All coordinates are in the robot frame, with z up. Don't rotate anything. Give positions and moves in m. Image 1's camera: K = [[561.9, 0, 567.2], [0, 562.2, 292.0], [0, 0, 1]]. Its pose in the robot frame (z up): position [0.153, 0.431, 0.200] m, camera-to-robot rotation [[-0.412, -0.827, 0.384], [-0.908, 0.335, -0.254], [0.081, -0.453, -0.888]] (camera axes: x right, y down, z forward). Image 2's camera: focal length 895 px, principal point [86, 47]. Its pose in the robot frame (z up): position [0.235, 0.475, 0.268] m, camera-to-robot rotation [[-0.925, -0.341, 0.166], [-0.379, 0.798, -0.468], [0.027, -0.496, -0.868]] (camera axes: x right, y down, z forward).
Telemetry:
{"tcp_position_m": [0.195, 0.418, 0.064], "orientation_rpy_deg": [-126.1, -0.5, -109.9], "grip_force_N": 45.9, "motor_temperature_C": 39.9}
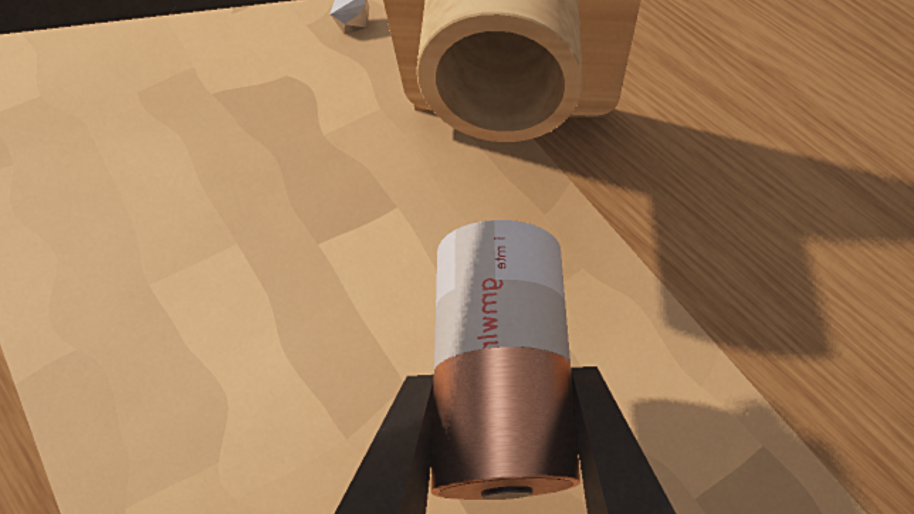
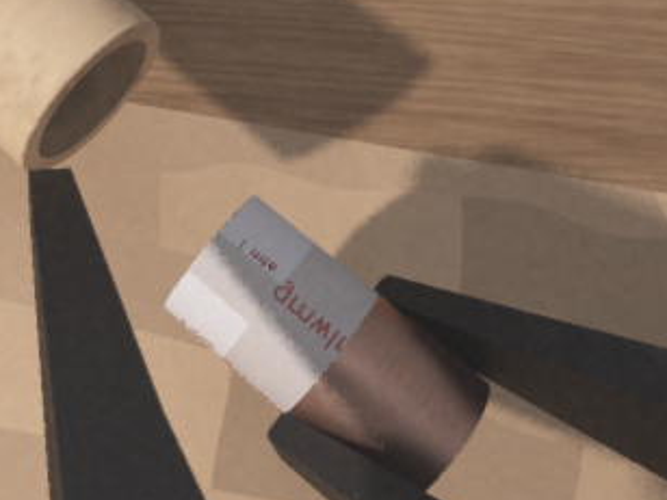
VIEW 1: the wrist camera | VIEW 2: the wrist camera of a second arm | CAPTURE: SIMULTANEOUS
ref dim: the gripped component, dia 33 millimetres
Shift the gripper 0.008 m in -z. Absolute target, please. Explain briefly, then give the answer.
Now at [0.195, 0.418, 0.064]
Move by [0.000, 0.000, -0.008]
x: 0.195 + 0.000 = 0.195
y: 0.418 + 0.000 = 0.418
z: 0.064 - 0.008 = 0.056
Answer: [0.195, 0.418, 0.056]
